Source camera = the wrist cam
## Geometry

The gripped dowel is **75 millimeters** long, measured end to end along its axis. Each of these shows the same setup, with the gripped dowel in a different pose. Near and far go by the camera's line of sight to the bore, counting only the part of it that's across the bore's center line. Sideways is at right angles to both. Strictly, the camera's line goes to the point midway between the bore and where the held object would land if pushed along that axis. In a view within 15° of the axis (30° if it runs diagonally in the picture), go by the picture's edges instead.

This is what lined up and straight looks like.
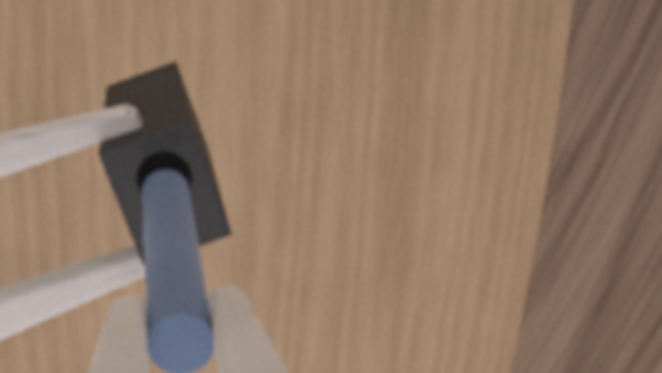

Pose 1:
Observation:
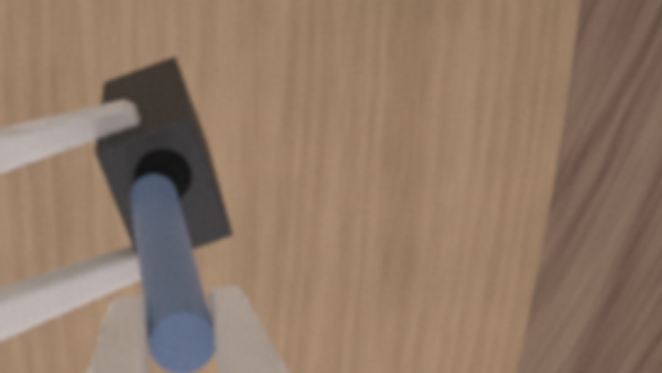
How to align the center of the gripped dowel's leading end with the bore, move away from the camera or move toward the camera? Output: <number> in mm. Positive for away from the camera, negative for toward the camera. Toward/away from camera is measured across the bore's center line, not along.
-3.7

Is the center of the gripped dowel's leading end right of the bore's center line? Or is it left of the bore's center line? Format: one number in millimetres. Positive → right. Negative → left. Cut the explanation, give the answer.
-2.4

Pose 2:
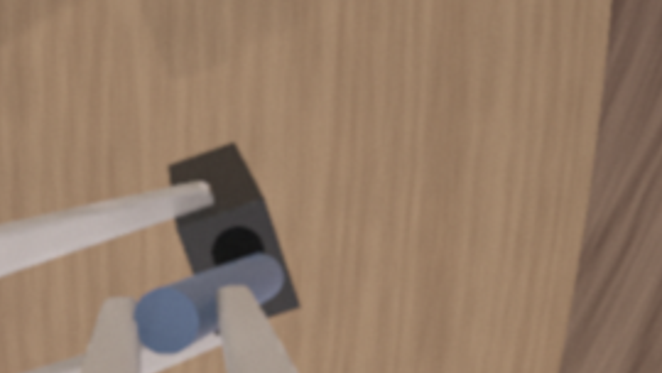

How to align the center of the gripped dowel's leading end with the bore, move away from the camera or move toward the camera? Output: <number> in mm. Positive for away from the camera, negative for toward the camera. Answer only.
-1.4

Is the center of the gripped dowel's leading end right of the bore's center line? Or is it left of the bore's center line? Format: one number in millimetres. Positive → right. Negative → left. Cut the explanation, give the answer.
+3.0
